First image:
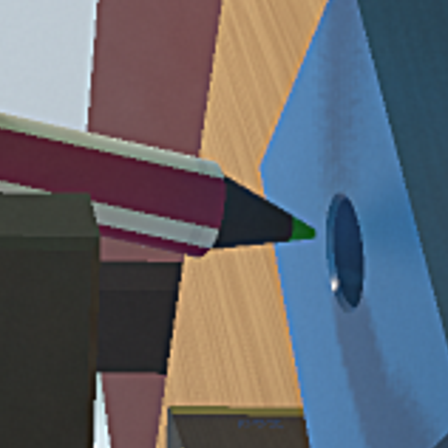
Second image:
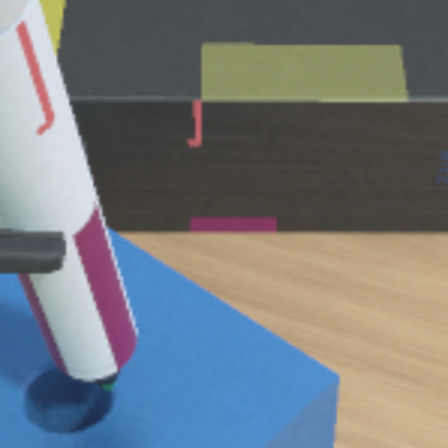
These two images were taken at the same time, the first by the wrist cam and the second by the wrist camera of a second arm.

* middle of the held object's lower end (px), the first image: (314, 233)
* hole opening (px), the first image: (343, 252)
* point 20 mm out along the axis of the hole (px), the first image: (209, 251)
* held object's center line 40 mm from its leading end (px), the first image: (70, 178)
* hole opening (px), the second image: (67, 395)
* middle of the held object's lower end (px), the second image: (109, 386)
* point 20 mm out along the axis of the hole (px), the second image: (58, 319)
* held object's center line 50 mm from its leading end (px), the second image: (58, 242)
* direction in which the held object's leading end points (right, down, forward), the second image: [0.06, 0.52, 0.85]
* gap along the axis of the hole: 2.1 mm
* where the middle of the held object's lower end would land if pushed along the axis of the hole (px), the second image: (110, 393)
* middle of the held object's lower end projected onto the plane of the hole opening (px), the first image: (328, 233)

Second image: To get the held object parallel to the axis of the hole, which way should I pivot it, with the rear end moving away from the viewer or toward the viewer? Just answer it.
away

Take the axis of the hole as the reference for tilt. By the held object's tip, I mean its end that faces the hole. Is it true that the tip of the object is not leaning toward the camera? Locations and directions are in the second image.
Yes

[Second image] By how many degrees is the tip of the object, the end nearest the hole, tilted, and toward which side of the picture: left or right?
7° to the right

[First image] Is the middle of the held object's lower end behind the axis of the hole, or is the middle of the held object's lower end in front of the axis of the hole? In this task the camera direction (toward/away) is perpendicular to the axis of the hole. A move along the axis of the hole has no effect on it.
behind

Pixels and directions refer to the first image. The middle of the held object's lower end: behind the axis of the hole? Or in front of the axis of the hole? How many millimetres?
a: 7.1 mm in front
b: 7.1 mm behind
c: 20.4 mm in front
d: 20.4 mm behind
b
